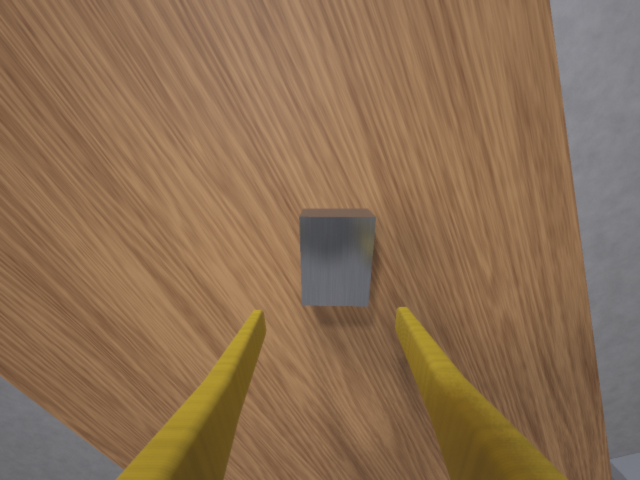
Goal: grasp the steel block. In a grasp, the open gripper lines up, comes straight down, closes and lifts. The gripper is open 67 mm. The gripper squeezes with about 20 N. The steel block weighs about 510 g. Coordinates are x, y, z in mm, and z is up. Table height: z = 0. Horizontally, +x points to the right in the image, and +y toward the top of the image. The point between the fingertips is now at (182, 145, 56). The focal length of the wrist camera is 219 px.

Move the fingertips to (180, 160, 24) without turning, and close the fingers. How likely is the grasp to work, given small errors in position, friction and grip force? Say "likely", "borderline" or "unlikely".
borderline

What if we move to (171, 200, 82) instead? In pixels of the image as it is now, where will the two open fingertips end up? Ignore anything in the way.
(195, 236) and (404, 229)
